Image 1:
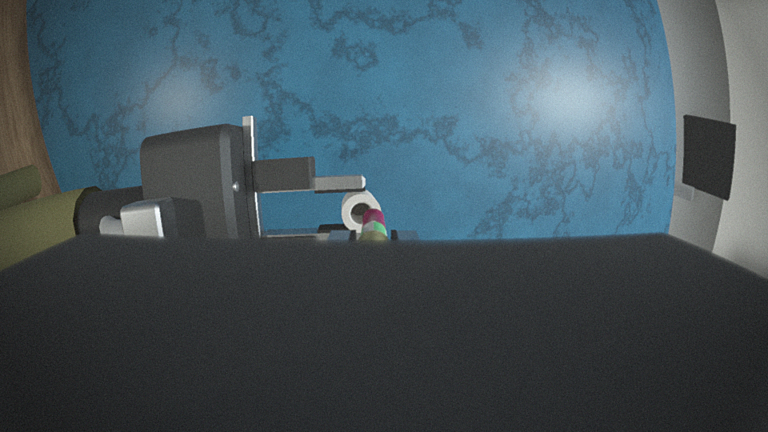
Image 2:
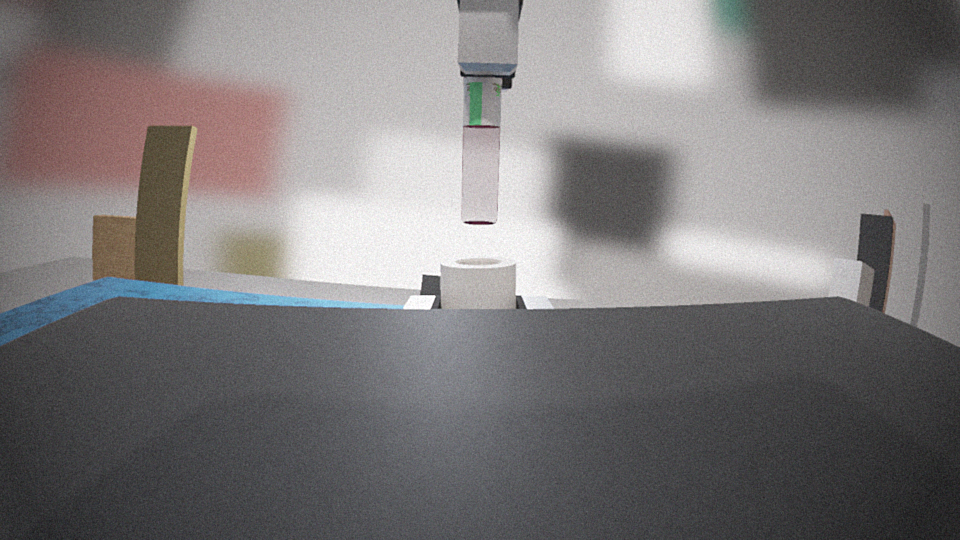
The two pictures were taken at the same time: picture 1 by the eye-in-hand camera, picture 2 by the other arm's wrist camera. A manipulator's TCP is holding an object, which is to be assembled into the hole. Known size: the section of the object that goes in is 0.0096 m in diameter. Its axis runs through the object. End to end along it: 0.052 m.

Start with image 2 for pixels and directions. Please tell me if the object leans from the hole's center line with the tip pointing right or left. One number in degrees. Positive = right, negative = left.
-2
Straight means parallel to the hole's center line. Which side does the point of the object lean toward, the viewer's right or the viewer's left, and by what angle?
The viewer's left, 2°
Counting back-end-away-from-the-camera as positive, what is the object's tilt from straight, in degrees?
-6 degrees
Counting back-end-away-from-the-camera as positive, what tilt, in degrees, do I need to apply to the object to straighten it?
6 degrees
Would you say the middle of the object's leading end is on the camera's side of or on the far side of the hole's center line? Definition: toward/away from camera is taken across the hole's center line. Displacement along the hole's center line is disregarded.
far side
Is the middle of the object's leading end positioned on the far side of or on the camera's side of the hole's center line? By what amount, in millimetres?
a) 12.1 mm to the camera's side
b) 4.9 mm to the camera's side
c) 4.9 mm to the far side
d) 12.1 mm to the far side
c
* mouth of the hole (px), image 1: (361, 213)
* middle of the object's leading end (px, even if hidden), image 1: (373, 217)
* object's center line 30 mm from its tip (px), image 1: (373, 237)
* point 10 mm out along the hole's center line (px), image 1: (363, 218)
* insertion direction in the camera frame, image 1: [-0.14, -0.20, 0.97]
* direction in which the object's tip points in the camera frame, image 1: [-0.03, -0.24, 0.97]
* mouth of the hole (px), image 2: (478, 261)
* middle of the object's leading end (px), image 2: (479, 222)
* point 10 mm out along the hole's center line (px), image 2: (478, 222)
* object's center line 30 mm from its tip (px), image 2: (482, 108)
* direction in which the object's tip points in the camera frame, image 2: [-0.03, 0.96, 0.29]
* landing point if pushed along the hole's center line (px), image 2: (479, 258)
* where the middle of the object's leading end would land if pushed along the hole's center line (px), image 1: (371, 213)
